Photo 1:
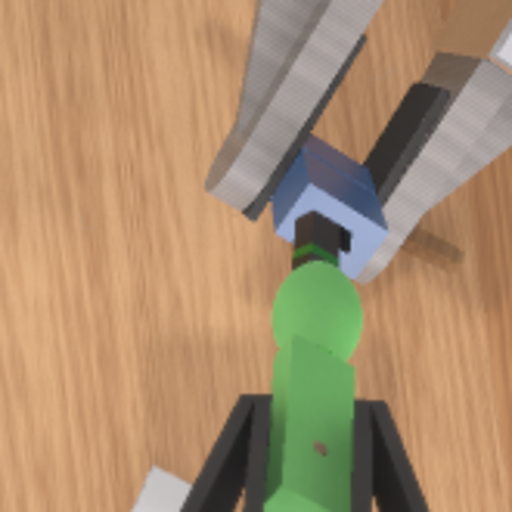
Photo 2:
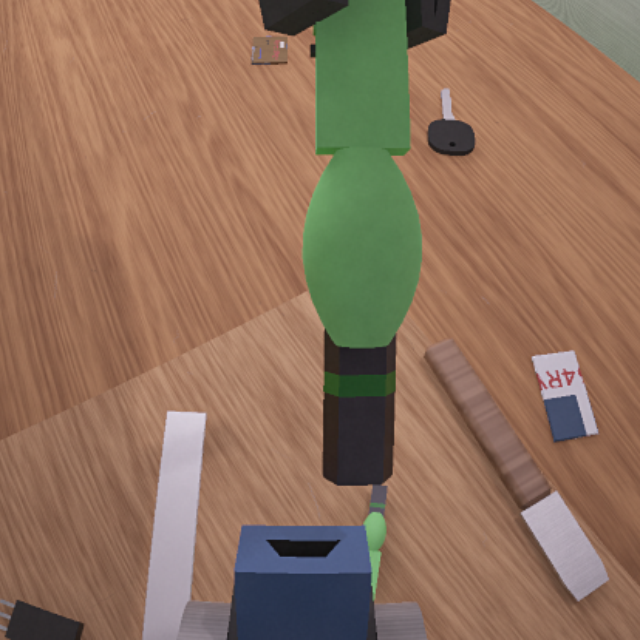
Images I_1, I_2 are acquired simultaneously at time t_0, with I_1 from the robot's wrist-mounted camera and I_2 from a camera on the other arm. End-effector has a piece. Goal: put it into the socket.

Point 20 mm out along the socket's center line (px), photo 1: (348, 302)
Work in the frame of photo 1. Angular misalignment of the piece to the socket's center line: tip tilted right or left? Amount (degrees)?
Right, 8°
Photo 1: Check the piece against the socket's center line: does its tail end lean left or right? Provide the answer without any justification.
Left
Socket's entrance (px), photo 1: (332, 232)
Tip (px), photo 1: (322, 223)
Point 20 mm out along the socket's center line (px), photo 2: (304, 342)
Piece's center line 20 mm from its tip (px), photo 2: (362, 233)
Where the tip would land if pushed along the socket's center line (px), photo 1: (315, 195)
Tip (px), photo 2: (358, 481)
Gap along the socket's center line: 0.0089 m
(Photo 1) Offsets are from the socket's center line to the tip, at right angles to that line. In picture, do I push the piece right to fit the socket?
Yes
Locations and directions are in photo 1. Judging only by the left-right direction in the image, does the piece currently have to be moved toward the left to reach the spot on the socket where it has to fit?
No
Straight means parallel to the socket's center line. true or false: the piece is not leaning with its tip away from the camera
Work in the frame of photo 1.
true
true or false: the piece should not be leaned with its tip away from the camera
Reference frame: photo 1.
false
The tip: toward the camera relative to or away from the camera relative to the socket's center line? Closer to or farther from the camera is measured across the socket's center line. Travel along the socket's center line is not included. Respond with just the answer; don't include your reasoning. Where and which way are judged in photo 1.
Toward
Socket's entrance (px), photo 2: (303, 548)
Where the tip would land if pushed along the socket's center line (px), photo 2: (354, 567)
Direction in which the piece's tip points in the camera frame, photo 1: [0.03, -0.60, 0.80]
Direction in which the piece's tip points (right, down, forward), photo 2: [-0.01, 0.99, -0.11]
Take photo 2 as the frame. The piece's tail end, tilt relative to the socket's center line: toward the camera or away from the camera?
Away
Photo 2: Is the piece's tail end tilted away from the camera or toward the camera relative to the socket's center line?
Away
